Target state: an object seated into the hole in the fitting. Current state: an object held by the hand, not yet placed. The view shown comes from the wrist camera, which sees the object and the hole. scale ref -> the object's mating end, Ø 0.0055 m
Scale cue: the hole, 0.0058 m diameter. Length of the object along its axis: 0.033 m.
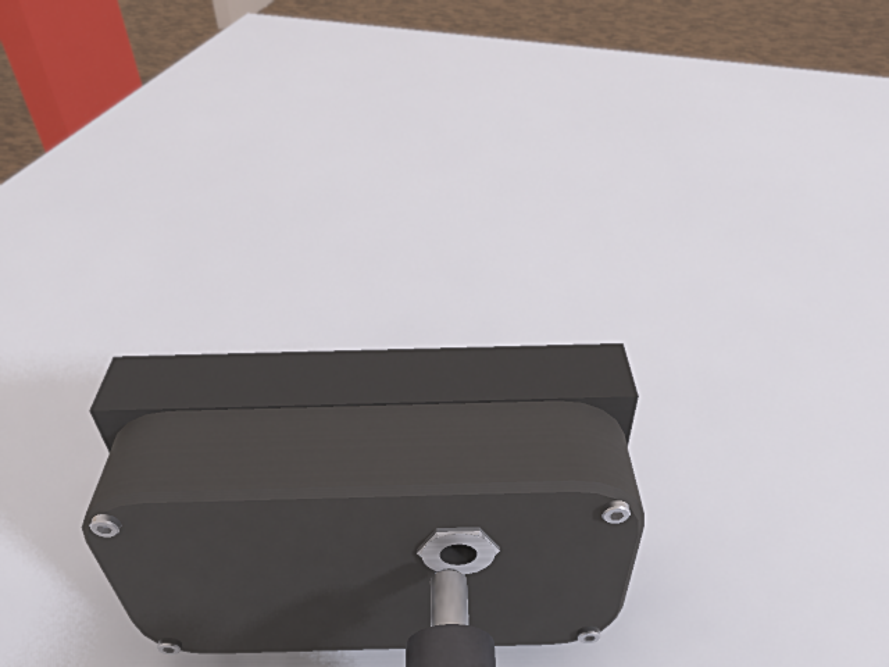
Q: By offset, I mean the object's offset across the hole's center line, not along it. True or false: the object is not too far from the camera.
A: False
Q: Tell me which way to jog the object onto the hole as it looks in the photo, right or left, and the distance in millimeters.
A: Right, 1.6 millimeters
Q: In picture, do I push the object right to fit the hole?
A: Yes
